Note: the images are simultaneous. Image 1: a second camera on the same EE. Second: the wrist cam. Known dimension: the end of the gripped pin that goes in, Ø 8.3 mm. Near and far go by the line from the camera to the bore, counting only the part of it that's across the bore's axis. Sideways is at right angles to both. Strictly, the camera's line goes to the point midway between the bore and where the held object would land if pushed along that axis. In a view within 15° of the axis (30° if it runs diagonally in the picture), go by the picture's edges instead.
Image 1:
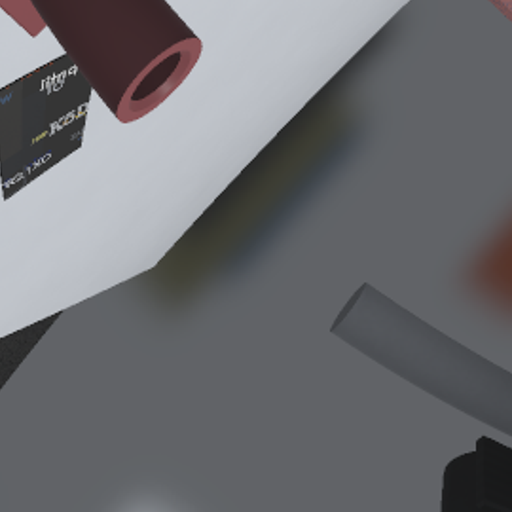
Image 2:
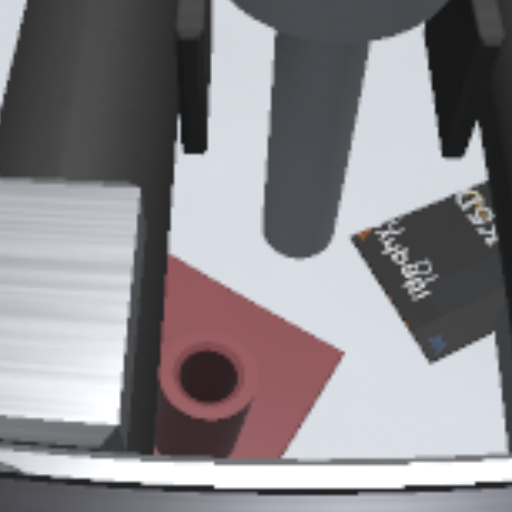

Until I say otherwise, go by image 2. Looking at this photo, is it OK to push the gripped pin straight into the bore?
Not yet. Swing the gripped pin's rear end 5 degrees right and 4 degrees farther from the camera, pivoting on its tip. Move the gripped pin 5.8 mm left and 4.4 mm closer to the camera. Then push it straight in.
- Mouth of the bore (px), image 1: (160,81)
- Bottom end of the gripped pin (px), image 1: (348,306)
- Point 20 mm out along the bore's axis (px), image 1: (274,199)
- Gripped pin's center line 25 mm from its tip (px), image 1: (500,399)
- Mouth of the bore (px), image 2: (209,373)
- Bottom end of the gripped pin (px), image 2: (298,227)
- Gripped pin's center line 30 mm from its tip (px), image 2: (320,55)
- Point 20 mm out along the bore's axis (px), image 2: (224,311)
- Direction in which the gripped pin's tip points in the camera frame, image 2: [0.01, 0.68, 0.73]
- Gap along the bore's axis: 36.2 mm
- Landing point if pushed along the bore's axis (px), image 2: (254,358)
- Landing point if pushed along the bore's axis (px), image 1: (146,114)

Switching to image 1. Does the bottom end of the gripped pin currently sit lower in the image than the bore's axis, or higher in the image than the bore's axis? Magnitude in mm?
Lower, 4.2 mm

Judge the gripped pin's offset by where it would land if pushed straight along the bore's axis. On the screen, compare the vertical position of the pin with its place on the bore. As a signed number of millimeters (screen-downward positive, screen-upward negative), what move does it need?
-4.2 mm
